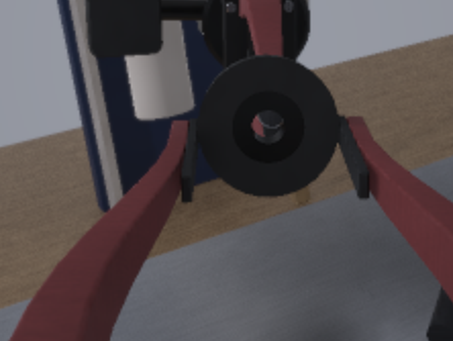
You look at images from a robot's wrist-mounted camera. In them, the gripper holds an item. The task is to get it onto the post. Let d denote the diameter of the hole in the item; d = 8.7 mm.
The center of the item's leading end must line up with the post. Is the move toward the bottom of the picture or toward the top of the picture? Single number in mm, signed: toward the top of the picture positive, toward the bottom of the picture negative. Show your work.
Leading end at (266,121), post at (272,113)
Gap along the axis ≈ 0.3 mm
Pushed straight on, it lands at (266,121)
Its miss has a component of 7.7 px toward the bottom of the picture
Scale that way ≈ 3.59 px/mm
Offset = 7.7 / 3.59 = 2.1 mm
So: 2.1
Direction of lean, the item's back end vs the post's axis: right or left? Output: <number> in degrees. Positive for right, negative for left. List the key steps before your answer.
Leading end at (266,121)
10 mm back along its center line: (268,126)
If it were straight, that would be at (268,126)
The difference has a component of 0.0 px left
At about 3.81 px/mm, that's 0.0 / 3.81 = 0.0 mm
Its back end leans asin(0.0 / 10) = 0° that way
So: 0
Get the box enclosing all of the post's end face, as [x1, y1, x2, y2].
[259, 100, 285, 126]
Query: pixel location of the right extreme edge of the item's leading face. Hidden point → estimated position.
(333,121)
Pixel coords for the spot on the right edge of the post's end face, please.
(285,113)
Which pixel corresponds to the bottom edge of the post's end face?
(272,126)
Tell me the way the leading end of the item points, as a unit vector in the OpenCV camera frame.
[0.01, -0.04, 1.00]
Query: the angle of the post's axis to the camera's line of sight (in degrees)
8°
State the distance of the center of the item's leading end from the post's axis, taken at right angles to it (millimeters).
2.6 mm
